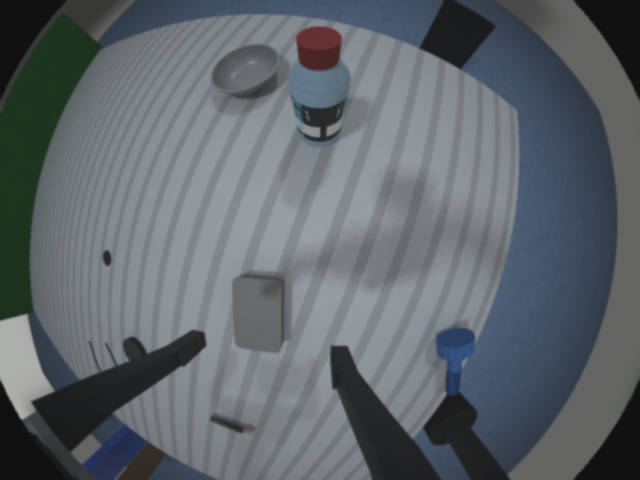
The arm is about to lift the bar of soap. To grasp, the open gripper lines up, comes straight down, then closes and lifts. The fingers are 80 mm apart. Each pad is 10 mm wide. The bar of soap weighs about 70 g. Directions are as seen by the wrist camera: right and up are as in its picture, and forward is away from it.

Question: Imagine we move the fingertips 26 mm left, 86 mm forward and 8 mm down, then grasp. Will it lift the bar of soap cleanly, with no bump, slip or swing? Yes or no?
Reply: Yes

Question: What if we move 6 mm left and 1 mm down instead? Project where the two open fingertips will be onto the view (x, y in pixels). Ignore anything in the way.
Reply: (199, 339) and (320, 354)

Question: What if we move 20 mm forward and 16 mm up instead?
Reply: (216, 307) and (329, 317)

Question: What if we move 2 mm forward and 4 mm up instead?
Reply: (206, 332) and (330, 345)

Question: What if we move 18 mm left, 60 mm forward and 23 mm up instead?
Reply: (218, 285) and (306, 292)

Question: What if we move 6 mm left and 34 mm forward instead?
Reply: (219, 320) and (319, 330)

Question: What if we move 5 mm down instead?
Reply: (207, 345) and (330, 359)

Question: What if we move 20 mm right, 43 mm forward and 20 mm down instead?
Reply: (254, 342) and (352, 347)

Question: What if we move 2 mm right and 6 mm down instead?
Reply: (209, 347) and (332, 360)
